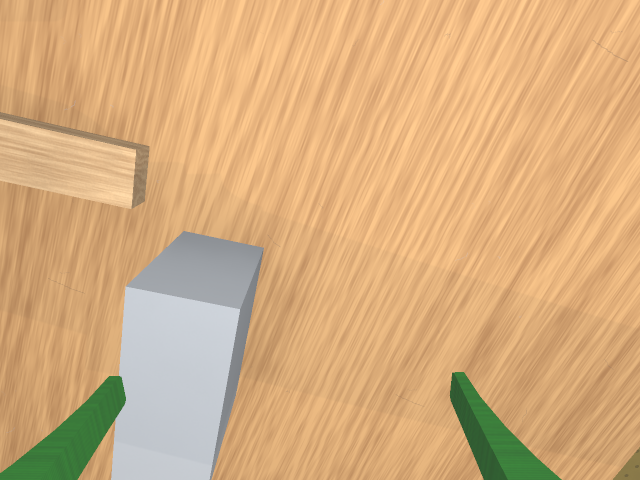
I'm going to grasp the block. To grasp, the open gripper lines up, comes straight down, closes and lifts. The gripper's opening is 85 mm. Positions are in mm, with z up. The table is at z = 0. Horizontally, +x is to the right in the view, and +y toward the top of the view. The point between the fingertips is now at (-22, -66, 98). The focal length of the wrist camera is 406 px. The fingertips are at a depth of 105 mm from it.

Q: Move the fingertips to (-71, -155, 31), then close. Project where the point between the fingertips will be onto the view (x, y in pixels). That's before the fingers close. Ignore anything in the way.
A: (202, 446)

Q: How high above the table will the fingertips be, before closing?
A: 31 mm

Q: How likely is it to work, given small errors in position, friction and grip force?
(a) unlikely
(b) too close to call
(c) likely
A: a
